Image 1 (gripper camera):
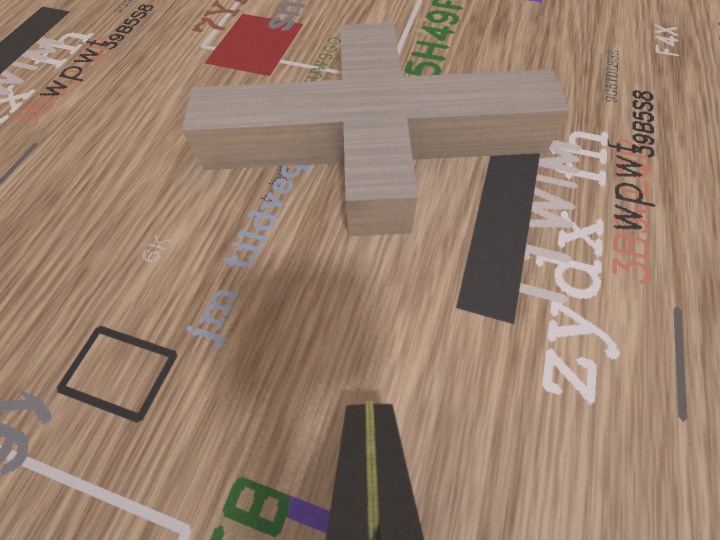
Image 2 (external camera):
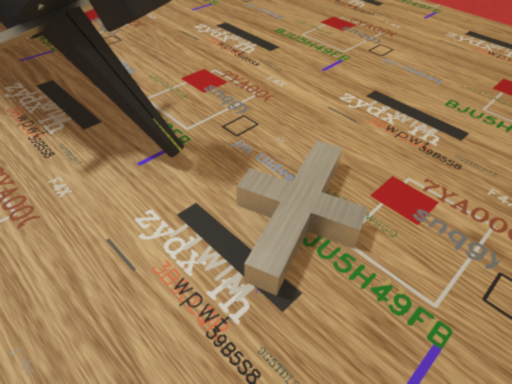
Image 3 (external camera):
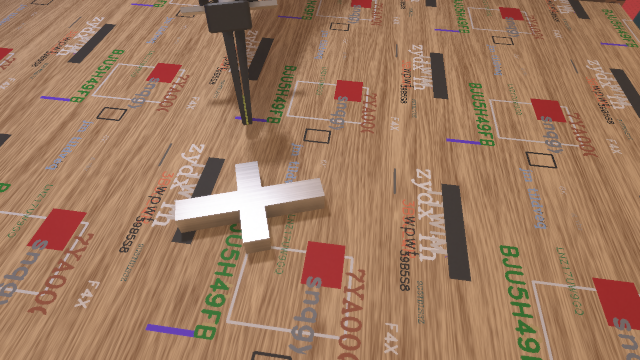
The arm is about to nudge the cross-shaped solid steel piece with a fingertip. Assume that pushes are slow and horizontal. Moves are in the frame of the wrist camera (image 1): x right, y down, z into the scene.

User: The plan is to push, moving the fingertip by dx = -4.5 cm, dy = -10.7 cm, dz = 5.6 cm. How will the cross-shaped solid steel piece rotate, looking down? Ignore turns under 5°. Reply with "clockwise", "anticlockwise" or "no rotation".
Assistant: clockwise

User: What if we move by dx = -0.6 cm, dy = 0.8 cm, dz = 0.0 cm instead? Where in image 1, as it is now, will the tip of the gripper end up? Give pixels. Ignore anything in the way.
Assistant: [346, 450]

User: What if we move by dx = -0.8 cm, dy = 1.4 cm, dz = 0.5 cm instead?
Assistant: [335, 464]
